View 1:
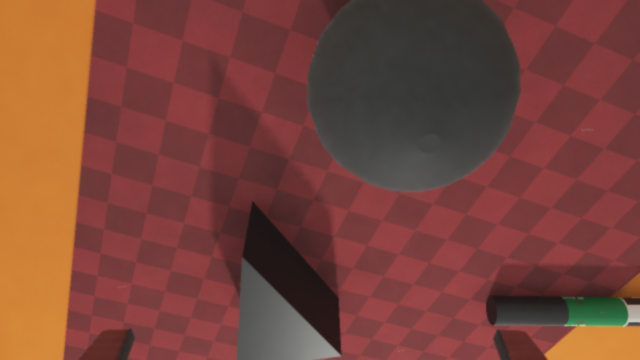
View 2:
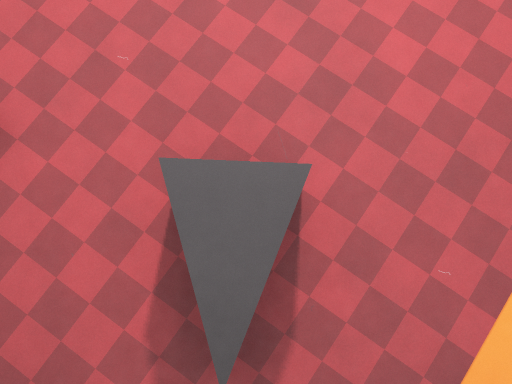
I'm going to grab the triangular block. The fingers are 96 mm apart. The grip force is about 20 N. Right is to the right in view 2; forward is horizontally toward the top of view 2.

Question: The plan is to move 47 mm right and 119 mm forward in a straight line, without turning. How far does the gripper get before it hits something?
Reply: All the way
